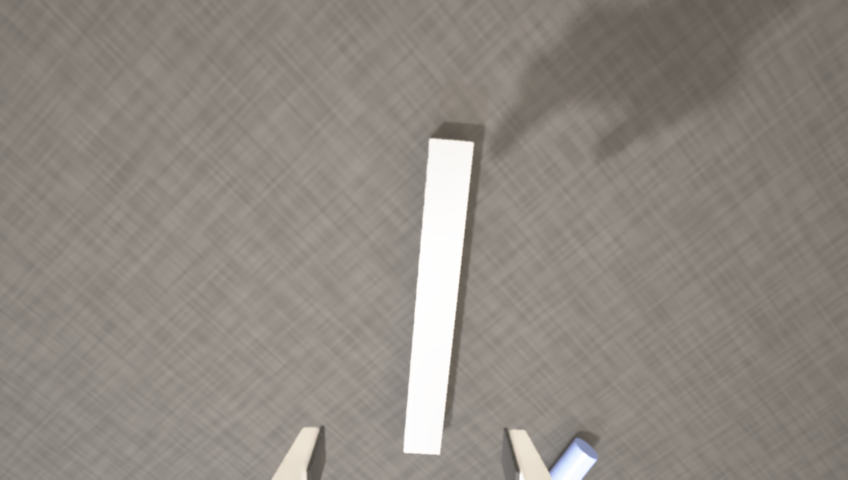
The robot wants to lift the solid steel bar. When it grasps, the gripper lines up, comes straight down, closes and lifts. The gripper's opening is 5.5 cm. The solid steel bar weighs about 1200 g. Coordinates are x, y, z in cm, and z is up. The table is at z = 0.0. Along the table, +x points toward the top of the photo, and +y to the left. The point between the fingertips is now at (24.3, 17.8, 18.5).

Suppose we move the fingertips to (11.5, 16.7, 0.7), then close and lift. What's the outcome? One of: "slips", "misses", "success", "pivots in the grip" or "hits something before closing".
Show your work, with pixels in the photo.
Open fingertips: (397, 419) and (467, 420)
Their height above the table: 0.7 cm
Way in: clear.
The fingers overlap it by 1.6 cm from their tips.
Width at the pads: 2.7 cm
Once gripped, the pads press on it head-on.
Weight: about 1200 g
Center of mass: (434, 305), 9.9 cm horizontally from the middle of where it's gripped
That's more twist than the pads can resist.
Answer: pivots in the grip

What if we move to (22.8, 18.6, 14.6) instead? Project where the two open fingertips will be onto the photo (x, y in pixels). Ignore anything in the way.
(326, 404) and (461, 406)

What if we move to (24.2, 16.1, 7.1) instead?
(397, 300) and (494, 301)
